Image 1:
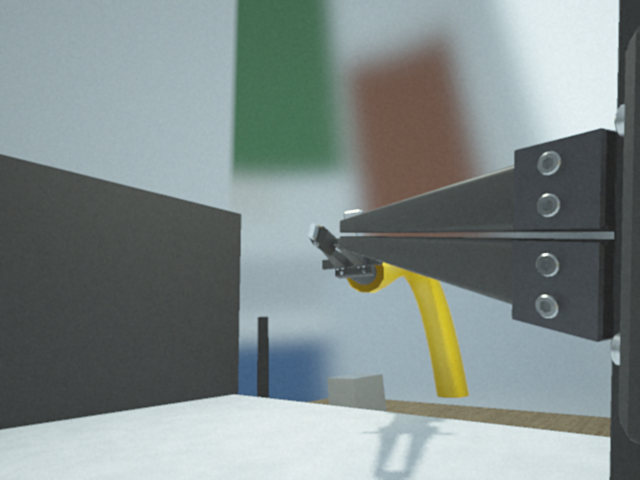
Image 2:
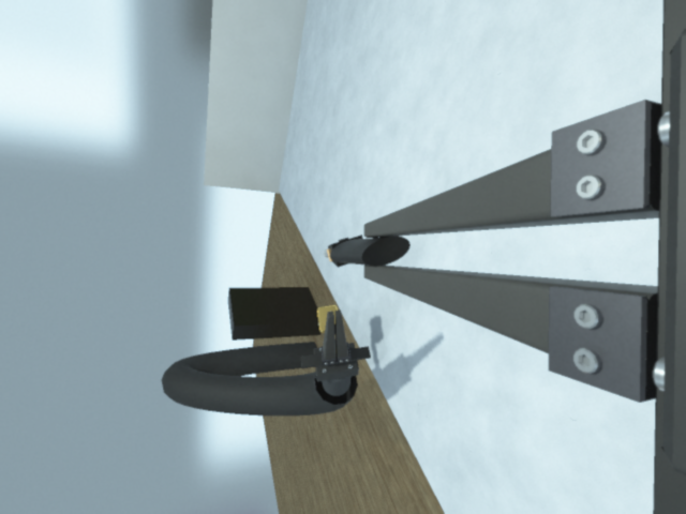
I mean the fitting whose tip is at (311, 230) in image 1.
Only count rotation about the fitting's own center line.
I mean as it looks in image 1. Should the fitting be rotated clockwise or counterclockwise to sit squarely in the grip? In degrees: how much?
Counterclockwise, 17°
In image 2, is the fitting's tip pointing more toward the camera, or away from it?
Away
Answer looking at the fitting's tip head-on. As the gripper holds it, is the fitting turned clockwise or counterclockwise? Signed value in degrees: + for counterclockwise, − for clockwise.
-17
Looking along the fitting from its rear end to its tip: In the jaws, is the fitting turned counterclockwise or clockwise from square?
Counterclockwise
